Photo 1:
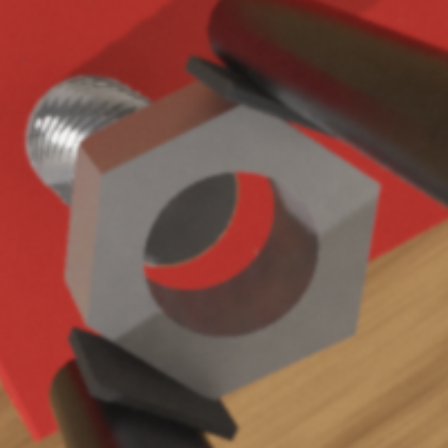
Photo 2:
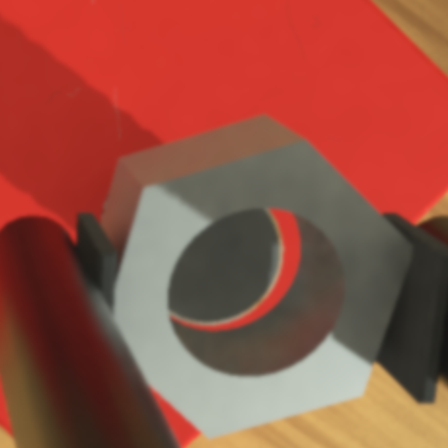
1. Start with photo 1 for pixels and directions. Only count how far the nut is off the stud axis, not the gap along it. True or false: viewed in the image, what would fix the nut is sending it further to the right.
False

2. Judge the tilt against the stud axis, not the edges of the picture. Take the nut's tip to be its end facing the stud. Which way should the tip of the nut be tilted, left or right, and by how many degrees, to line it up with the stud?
Left, 7.6 degrees

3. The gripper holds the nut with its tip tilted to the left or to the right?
The tip is tilted to the right.

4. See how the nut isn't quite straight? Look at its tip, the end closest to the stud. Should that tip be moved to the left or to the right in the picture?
Left
